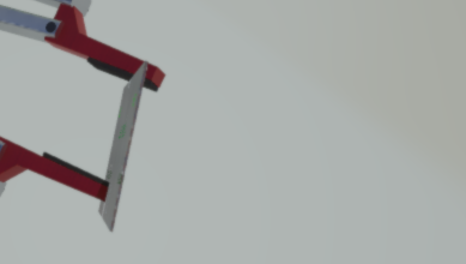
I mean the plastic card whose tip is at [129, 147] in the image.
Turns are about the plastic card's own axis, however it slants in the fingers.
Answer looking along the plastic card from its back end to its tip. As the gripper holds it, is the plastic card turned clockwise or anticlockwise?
Clockwise
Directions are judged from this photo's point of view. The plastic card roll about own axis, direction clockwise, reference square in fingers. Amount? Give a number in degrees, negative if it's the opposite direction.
-13.9
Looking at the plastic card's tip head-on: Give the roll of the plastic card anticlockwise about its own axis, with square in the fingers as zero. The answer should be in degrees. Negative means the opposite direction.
13.9
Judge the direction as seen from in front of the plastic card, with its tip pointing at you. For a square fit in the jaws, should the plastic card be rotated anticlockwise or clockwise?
Clockwise
